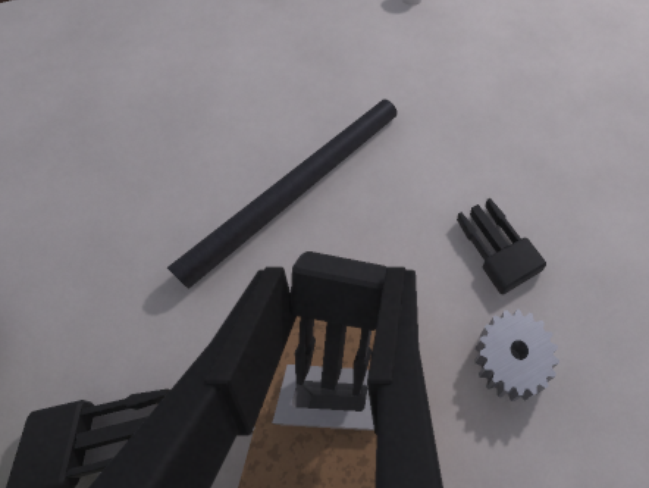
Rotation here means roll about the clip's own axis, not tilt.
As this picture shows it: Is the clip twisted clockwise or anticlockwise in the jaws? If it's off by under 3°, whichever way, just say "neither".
clockwise
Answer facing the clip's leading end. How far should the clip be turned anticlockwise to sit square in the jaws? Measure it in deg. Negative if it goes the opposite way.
-4
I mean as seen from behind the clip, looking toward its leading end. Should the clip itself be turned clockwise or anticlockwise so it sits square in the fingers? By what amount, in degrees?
4° anticlockwise
